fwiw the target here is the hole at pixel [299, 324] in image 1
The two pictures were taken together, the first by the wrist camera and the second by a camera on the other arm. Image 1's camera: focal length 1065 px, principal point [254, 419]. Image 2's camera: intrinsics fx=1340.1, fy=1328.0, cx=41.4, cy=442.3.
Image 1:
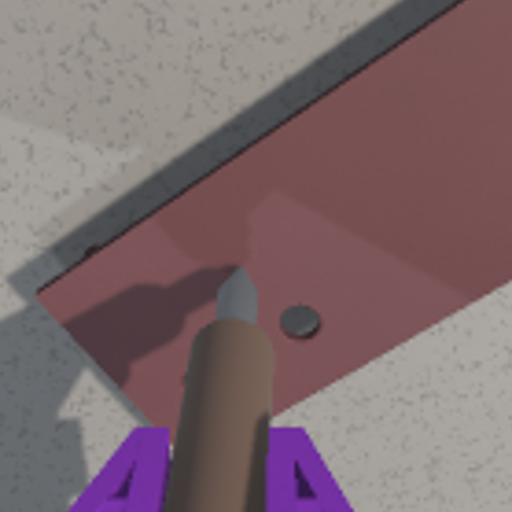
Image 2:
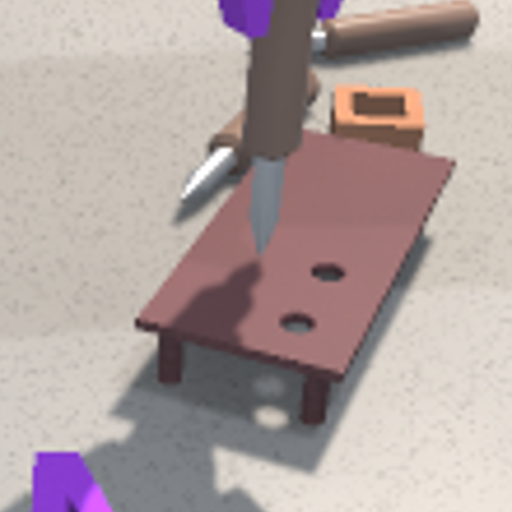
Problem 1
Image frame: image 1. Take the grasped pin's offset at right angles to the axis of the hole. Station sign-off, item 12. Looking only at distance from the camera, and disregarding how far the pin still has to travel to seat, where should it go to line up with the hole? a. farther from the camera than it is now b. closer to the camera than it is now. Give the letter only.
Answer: a
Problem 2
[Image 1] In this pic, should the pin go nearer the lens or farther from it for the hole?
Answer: Farther
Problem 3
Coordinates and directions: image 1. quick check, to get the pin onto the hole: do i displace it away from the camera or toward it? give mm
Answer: away from the camera, 10.1 mm
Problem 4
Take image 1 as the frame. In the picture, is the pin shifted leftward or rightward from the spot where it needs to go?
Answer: It's shifted leftward.
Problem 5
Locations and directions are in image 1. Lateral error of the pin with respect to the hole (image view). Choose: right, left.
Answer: Left
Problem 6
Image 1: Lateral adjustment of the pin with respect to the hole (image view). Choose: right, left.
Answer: Right
